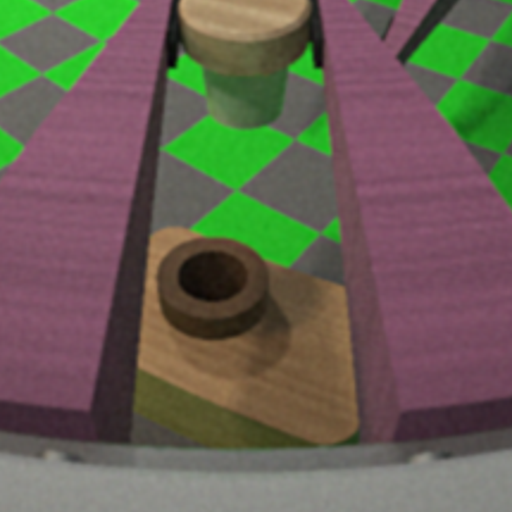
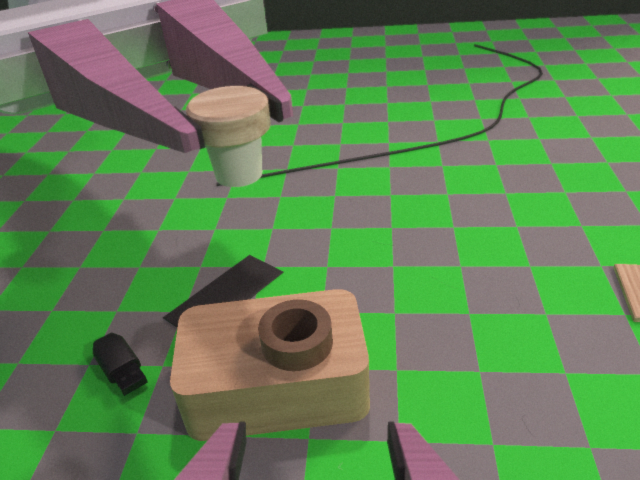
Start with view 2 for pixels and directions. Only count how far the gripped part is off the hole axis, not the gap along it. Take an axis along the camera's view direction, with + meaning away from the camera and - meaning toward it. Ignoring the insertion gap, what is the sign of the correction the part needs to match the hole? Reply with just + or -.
-

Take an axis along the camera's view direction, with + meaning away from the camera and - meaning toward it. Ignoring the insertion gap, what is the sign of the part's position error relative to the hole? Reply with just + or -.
+

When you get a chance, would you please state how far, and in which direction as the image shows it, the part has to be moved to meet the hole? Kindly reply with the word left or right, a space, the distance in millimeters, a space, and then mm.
right 11.7 mm

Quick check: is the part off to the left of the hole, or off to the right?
It's off to the left.
